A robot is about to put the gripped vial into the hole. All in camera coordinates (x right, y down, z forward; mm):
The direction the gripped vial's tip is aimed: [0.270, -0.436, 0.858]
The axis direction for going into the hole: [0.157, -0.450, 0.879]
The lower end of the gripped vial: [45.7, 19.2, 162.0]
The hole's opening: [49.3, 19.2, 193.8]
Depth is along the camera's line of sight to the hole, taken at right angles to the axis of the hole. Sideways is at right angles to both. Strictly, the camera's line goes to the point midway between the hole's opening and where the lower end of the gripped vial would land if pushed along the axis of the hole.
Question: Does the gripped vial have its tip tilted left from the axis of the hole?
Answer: no
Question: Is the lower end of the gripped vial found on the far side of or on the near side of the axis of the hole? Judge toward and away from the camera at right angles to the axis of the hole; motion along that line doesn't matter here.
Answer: near side
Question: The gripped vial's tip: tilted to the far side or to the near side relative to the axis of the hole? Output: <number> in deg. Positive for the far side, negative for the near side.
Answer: 2
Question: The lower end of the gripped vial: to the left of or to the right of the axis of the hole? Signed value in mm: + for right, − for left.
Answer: 4.3
